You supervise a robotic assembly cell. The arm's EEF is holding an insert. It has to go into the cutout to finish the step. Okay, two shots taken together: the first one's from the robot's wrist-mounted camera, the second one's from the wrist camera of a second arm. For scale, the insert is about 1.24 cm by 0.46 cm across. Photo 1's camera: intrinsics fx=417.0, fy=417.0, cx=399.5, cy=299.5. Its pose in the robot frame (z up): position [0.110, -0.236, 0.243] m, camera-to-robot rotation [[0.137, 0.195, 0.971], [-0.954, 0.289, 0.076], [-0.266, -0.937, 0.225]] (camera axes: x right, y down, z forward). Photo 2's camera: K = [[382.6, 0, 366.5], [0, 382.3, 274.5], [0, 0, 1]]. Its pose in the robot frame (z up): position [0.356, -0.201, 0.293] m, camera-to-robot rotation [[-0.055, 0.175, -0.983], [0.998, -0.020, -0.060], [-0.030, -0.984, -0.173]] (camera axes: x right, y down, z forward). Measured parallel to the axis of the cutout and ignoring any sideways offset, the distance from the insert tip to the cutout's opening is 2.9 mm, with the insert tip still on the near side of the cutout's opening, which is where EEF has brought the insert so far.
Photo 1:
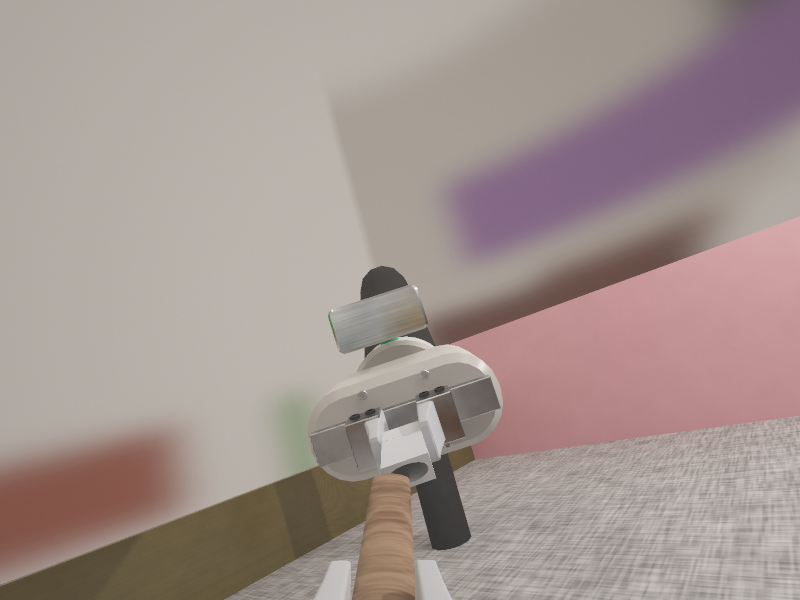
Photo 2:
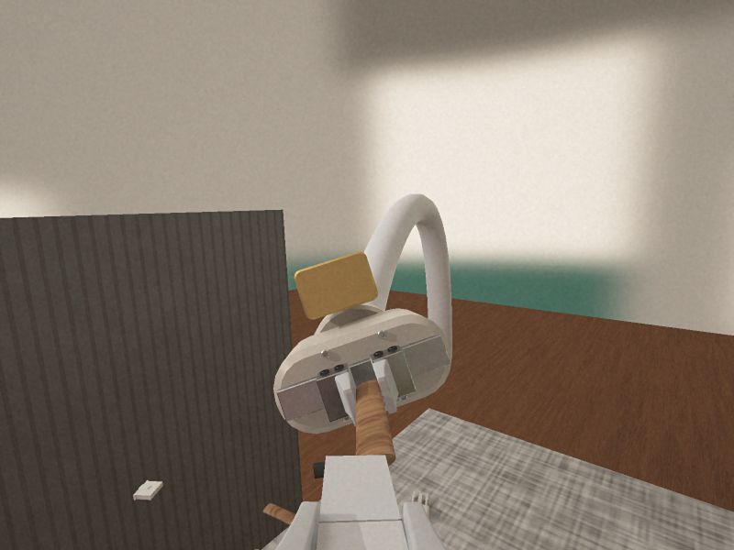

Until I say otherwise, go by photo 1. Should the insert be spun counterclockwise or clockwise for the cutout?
Counterclockwise
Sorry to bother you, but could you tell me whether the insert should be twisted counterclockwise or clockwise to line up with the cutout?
Counterclockwise
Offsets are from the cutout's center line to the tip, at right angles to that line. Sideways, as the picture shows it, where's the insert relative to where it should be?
Too far left
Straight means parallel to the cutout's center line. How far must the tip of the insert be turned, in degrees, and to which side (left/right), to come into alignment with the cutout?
2.0 degrees, left
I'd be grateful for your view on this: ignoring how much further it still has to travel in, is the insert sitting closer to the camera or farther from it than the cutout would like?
farther
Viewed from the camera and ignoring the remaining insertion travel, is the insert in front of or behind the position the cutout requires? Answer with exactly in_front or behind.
behind
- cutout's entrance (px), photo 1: (408, 473)
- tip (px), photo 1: (391, 480)
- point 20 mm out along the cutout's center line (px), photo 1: (412, 499)
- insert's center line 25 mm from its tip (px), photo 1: (388, 516)
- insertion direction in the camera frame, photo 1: [-0.03, 0.04, 1.00]
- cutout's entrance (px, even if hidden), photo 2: (355, 471)
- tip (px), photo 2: (375, 463)
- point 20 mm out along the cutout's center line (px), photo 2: (353, 442)
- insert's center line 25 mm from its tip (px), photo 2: (372, 430)
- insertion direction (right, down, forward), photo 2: [0.06, -0.02, -1.00]
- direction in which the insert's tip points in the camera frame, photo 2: [0.03, -0.01, -1.00]
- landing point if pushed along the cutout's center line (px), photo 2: (376, 468)
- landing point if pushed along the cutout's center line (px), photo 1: (390, 477)
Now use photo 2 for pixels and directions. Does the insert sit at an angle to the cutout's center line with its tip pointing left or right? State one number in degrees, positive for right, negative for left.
-2.0
